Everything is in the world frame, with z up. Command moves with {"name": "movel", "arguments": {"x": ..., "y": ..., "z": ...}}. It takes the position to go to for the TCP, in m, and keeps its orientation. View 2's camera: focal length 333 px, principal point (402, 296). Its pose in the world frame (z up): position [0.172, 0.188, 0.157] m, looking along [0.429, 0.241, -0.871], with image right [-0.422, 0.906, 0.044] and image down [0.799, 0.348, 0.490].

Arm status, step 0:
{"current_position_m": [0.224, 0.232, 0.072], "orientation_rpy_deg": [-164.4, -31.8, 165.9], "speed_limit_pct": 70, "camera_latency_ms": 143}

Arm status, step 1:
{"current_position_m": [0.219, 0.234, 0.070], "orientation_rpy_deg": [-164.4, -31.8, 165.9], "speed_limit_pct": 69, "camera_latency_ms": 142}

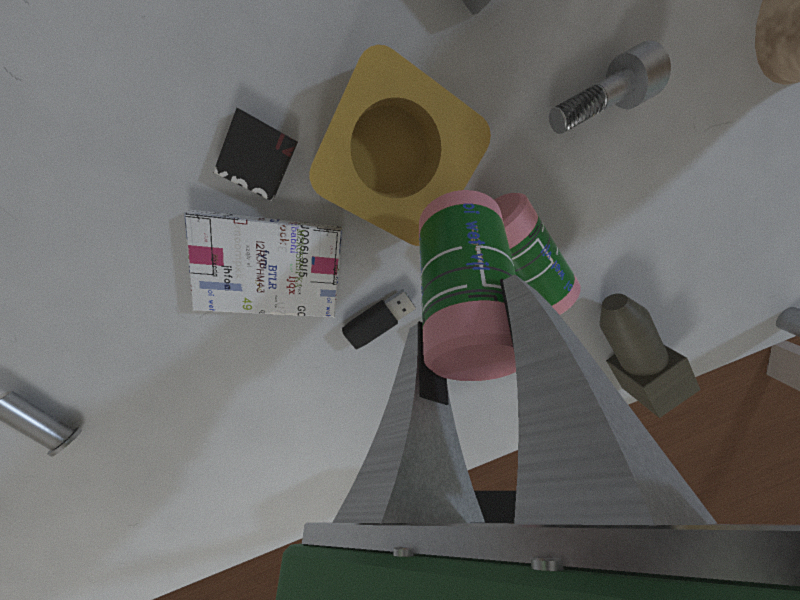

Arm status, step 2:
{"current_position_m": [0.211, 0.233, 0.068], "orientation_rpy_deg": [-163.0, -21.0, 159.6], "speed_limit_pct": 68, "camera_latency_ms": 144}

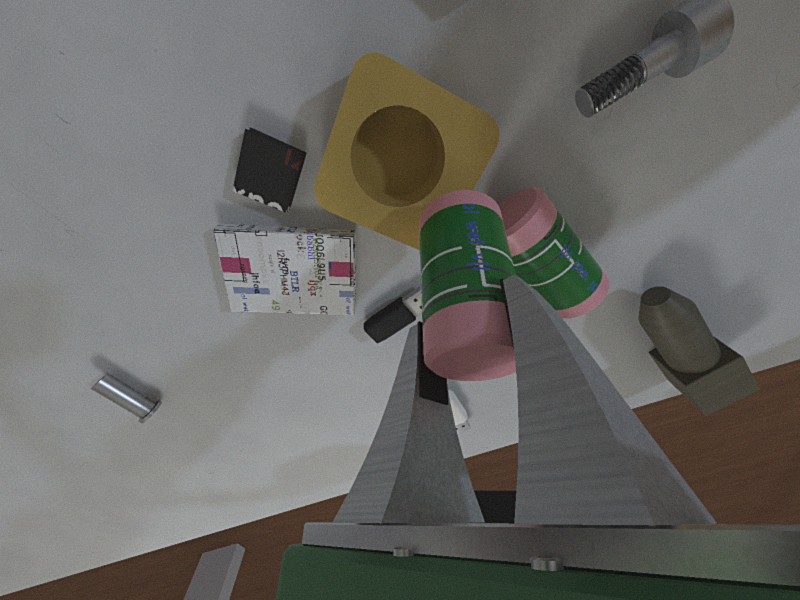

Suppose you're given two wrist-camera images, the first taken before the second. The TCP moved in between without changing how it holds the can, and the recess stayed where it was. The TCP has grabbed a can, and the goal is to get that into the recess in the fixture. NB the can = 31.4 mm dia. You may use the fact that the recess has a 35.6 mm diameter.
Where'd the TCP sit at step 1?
[0.219, 0.234, 0.070]
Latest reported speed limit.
68%
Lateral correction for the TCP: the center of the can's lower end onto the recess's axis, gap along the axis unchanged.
{"name": "movel", "arguments": {"x": 0.202, "y": 0.203, "z": 0.068}}
